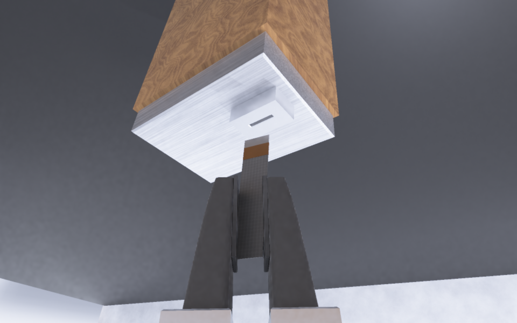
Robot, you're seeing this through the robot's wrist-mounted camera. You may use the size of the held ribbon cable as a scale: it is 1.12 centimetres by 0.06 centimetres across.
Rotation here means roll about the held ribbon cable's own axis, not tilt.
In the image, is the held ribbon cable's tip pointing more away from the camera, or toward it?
away
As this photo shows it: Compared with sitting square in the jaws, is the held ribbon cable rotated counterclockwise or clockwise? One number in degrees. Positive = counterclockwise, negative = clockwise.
27
